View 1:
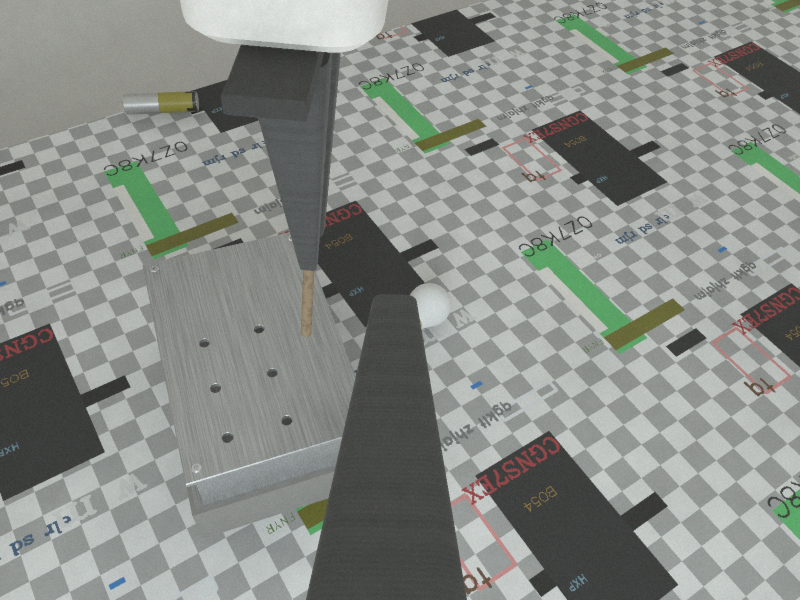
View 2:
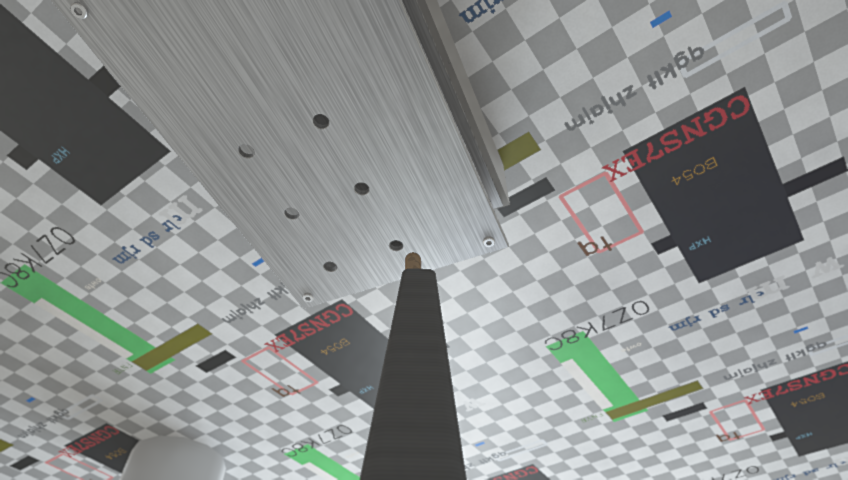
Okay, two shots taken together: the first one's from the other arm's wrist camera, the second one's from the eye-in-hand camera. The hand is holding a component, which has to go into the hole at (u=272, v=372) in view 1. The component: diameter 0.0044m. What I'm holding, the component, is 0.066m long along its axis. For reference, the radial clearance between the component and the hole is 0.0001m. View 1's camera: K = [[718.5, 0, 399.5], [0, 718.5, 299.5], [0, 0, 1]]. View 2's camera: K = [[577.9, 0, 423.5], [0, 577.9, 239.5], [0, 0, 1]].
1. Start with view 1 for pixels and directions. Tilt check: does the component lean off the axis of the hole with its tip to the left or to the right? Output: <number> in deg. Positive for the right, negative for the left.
-7
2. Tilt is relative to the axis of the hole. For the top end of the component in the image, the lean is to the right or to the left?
right
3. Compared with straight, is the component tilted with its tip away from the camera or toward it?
It's tilted with its tip toward the camera.
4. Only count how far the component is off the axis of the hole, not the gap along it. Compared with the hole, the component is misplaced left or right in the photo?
Right
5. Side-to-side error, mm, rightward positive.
16.3 mm
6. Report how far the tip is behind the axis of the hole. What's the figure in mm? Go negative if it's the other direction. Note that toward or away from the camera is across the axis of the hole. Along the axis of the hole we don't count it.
-4.6
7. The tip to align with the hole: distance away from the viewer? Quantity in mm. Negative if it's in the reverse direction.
4.6
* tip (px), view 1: (305, 334)
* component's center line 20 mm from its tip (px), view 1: (307, 293)
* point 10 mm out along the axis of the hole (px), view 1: (270, 360)
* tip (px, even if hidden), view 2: (413, 258)
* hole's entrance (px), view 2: (361, 188)
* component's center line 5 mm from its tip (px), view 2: (413, 266)
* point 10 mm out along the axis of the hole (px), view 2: (358, 208)
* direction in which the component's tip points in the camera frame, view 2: [-0.03, -0.35, 0.94]
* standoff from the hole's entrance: 31.9 mm
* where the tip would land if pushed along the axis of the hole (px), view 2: (415, 190)
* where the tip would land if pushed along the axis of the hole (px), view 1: (309, 375)
